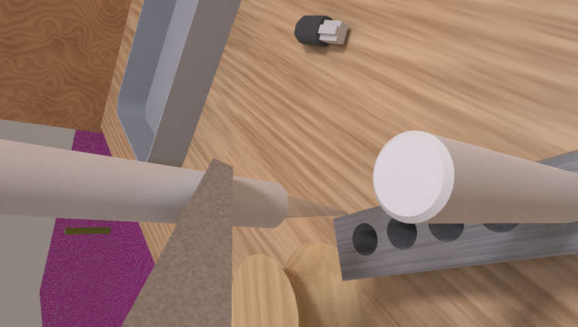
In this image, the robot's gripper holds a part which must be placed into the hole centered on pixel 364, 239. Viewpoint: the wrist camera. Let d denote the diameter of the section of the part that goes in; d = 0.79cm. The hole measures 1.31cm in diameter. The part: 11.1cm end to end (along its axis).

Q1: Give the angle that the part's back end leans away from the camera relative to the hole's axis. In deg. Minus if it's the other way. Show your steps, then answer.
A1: Leading end at (346, 213)
50 mm back along its center line: (236, 201)
If it were straight, that would be at (229, 210)
The difference has a component of 6.5 px toward the camera
At about 1.85 px/mm, that's 6.5 / 1.85 = 3.5 mm
Its back end leans asin(3.5 / 50) = 4° that way, so its leading end points away from the camera
Final answer: -4
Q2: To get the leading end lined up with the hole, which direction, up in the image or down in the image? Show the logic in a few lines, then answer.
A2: Leading end at (346, 213), hole at (364, 239)
Gap along the axis ≈ 16.8 mm
Pushed straight in, it lands at (375, 213)
Its miss has a component of 25.6 px up in the image
Scale that way ≈ 2.52 px/mm
Offset = 25.6 / 2.52 = 10.2 mm
Final answer: down
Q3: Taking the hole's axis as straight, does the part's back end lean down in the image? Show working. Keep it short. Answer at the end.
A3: Leading end at (346, 213)
50 mm back along its center line: (236, 201)
If it were straight, that would be at (229, 210)
The difference has a component of 8.3 px up in the image
At about 3.52 px/mm, that's 8.3 / 3.52 = 2.4 mm
Its back end leans asin(2.4 / 50) = 3° that way, so its leading end points down in the image
Final answer: no
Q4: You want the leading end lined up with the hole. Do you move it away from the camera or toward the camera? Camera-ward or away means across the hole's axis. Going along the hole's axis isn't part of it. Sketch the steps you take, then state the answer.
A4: Leading end at (346, 213), hole at (364, 239)
Gap along the axis ≈ 16.8 mm
Pushed straight in, it lands at (375, 213)
Its miss has a component of 11.7 px toward the camera
Scale that way ≈ 1.97 px/mm
Offset = 11.7 / 1.97 = 5.9 mm
Final answer: away
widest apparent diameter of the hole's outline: 33 px
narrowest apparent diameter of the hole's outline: 25 px
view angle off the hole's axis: 40 degrees
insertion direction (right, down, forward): [0.76, 0.10, 0.64]
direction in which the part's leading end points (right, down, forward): [0.71, 0.15, 0.68]
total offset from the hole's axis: 11.8 mm
